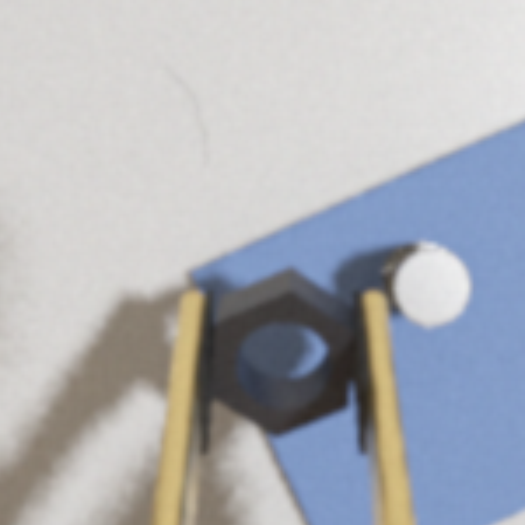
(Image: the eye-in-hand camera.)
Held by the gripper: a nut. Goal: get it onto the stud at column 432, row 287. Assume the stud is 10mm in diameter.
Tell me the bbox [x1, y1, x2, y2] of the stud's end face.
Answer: [394, 248, 470, 325]

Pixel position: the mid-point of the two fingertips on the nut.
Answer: (283, 327)

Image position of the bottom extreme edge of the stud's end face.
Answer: (431, 325)

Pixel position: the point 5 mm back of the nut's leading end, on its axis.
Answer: (283, 354)

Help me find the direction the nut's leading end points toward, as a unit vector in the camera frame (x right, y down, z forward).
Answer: [0.01, -0.38, 0.92]

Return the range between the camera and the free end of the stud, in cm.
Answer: 13.7 cm

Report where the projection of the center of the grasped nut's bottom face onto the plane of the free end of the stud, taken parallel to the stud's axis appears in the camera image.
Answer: (283, 333)

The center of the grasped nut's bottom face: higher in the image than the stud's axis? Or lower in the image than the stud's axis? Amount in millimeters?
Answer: Lower, 5.7 mm

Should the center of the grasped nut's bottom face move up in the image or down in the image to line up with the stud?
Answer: Up

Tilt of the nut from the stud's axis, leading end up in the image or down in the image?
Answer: Up

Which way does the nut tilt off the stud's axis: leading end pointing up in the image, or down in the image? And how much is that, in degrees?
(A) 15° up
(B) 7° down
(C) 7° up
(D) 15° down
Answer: A
